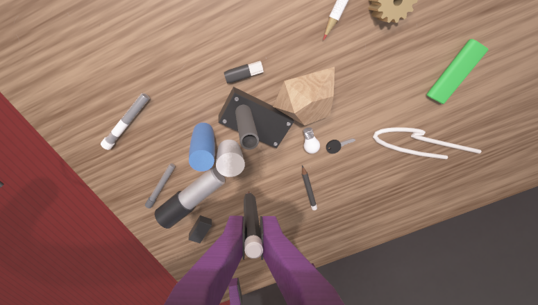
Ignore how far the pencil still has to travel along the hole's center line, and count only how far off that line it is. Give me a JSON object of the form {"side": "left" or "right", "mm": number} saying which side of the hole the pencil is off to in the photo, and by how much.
{"side": "left", "mm": 8.5}
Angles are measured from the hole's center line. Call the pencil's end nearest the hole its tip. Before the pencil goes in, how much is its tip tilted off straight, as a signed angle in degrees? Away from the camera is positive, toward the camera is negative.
+20°
